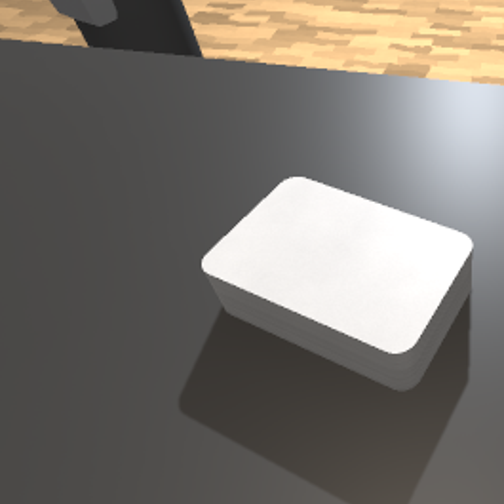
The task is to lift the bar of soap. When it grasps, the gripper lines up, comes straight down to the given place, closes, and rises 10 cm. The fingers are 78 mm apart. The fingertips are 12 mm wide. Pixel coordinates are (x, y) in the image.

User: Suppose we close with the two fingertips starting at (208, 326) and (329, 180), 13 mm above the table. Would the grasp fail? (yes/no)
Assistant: no
